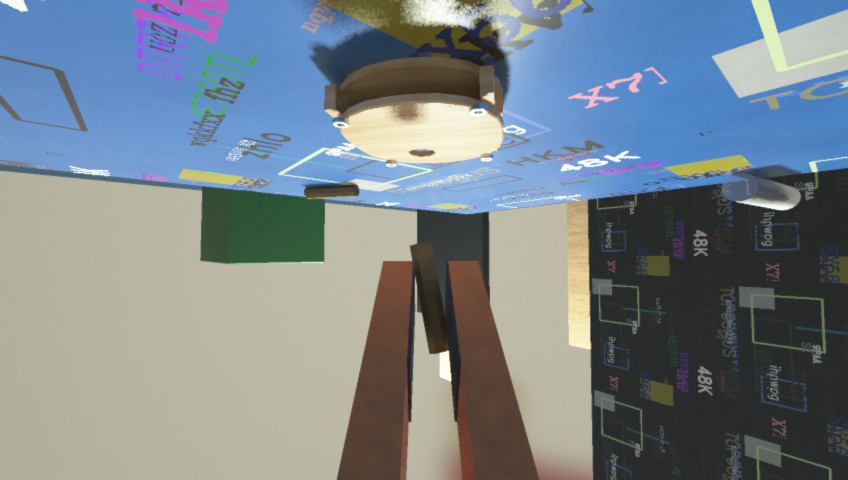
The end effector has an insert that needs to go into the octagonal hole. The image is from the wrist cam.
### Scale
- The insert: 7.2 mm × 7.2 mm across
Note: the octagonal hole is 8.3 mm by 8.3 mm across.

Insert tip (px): [420, 244]
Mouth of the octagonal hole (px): [422, 153]
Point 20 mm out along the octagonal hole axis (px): [421, 213]
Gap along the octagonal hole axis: 29.8 mm
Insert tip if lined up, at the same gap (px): [421, 244]
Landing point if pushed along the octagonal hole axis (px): [420, 155]
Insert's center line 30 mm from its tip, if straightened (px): [420, 335]

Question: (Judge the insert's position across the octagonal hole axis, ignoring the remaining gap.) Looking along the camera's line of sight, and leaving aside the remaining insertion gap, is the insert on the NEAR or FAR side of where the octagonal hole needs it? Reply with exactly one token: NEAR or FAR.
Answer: FAR

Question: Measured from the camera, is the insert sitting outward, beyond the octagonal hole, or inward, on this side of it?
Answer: Outward

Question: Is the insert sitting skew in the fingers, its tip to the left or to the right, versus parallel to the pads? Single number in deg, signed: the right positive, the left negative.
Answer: -10.6

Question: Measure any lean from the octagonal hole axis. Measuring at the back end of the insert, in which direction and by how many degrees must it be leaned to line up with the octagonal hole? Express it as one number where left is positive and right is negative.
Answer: +10.6°

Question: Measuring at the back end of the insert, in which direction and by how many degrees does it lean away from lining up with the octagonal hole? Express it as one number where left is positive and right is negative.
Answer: -10.6°
